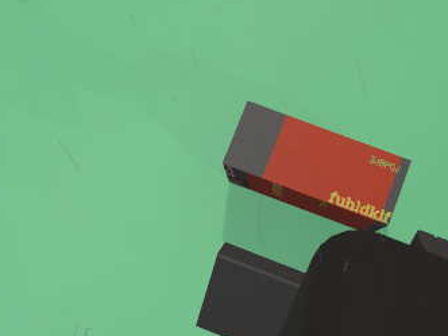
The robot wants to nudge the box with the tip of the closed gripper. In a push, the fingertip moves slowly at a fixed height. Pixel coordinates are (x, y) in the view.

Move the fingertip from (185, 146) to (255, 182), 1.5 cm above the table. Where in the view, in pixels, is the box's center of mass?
(312, 172)

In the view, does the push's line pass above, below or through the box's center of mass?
Below it

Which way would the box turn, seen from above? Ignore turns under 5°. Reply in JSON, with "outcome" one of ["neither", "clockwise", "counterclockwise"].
{"outcome": "counterclockwise"}
